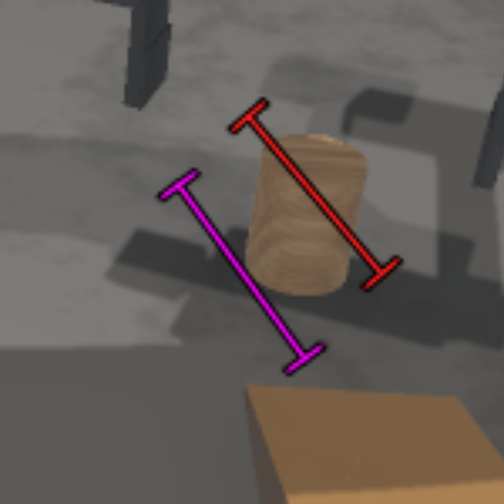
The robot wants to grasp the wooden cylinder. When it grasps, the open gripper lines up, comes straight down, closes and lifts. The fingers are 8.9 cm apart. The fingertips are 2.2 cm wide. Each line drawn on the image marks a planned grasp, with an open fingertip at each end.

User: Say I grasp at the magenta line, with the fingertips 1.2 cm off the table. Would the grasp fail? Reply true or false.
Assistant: true
